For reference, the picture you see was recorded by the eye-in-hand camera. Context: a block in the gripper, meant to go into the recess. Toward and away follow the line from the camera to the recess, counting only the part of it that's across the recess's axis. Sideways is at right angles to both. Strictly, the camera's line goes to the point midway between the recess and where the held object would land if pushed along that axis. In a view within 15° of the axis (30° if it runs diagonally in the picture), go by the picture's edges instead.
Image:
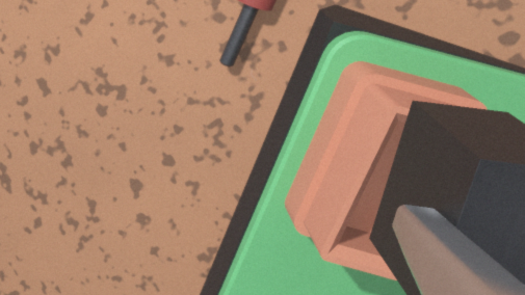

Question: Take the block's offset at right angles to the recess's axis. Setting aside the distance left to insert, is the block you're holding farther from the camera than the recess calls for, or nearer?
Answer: Nearer

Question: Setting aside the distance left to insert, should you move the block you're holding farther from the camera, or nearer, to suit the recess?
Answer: Farther

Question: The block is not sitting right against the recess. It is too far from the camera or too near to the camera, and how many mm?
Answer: Too near to the camera, by 7.6 mm.

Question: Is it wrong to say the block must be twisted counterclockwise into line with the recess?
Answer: Yes

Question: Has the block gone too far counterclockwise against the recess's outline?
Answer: Yes

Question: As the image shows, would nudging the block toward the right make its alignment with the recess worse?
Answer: Yes
